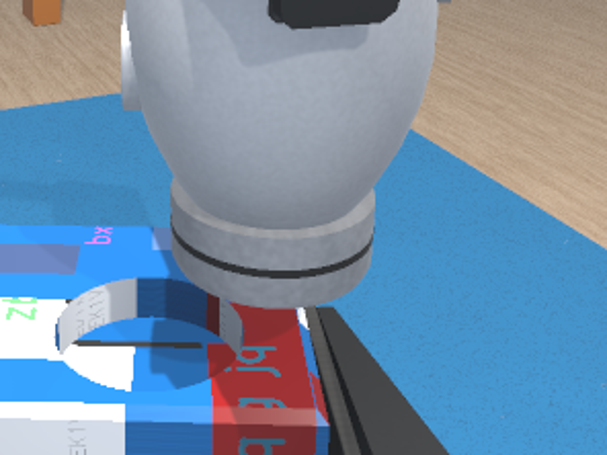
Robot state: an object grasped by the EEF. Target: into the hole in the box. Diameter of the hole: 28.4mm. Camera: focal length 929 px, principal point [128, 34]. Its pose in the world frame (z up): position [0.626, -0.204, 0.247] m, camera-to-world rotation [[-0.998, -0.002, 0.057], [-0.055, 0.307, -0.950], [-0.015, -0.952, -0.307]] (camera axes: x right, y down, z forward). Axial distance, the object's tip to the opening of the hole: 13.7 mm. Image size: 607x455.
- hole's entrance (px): [148, 329]
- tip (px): [269, 255]
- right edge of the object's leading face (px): [364, 258]
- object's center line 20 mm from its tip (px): [273, 124]
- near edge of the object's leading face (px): [275, 308]
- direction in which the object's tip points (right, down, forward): [0.01, 0.96, 0.29]
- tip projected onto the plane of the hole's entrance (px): [266, 338]
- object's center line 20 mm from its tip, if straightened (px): [273, 124]
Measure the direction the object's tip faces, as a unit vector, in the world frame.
[0.00, 0.01, -1.00]
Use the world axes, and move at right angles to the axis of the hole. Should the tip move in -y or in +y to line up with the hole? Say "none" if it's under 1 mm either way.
-y
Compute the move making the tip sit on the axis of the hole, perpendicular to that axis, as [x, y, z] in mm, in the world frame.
[17.3, -1.7, 0.0]
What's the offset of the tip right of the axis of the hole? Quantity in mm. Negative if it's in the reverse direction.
17.3
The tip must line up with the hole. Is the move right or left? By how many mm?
17.3 mm left
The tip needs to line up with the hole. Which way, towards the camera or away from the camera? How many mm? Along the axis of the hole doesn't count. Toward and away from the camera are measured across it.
1.1 mm away
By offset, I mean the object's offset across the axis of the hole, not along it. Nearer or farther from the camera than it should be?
nearer
